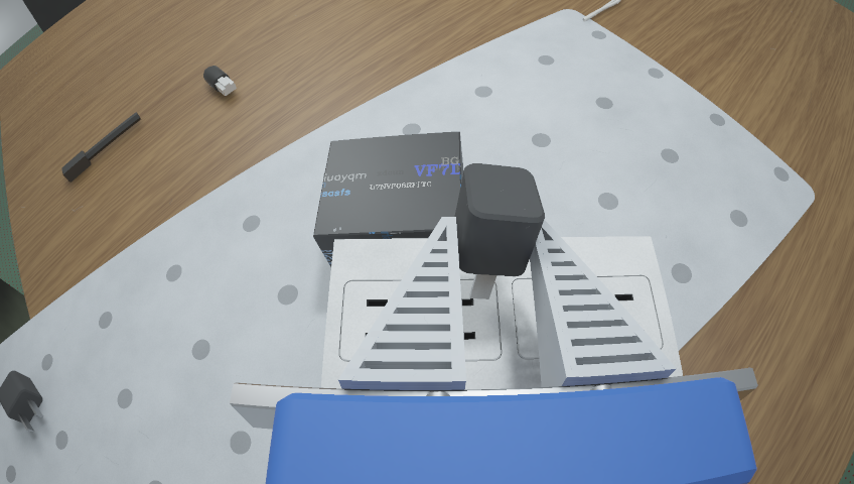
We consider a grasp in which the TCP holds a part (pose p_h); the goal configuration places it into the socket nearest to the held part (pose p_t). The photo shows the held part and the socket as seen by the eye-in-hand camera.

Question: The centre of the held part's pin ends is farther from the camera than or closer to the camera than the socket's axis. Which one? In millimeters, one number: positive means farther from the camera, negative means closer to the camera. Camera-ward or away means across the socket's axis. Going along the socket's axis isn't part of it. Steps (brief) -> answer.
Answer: Leading end at [477, 282], socket at [463, 318]
Gap along the axis ≈ 13.2 mm
Pushed straight in, it lands at [474, 299]
Its miss has a component of 20.7 px farther from the camera
Scale that way ≈ 2.59 px/mm
Offset = 20.7 / 2.59 = 8.0 mm
Final answer: 8.0
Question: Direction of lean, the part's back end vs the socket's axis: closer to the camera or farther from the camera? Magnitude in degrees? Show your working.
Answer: If it were straight, the part would be seen about 27° from end-on
It's seen about 43° from end-on
Its back end leans 43 - 27 = 16° farther from the camera, so its leading end points closer to the camera
Final answer: farther, 16 degrees
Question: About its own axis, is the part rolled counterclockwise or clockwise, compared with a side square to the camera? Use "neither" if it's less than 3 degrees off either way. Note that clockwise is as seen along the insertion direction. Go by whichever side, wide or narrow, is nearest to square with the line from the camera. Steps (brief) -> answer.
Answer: Across its leading end, its midline runs from [468, 282] to [486, 283]
Square to the camera, that would run from [468, 280] to [486, 285]
So it's rolled about 17° counterclockwise
Final answer: counterclockwise
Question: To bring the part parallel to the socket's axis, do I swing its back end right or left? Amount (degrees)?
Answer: left, 4 degrees
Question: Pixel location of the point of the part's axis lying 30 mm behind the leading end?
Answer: [497, 214]
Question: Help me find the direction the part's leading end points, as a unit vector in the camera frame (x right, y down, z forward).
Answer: [-0.12, 0.71, 0.69]
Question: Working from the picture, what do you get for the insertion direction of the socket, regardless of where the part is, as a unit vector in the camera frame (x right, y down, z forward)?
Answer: [0.01, 0.53, 0.85]
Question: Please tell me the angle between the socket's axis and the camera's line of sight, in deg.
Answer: 23 degrees
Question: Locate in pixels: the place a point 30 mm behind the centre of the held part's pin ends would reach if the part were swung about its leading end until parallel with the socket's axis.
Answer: [486, 234]
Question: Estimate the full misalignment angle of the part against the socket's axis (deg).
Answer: 16 degrees
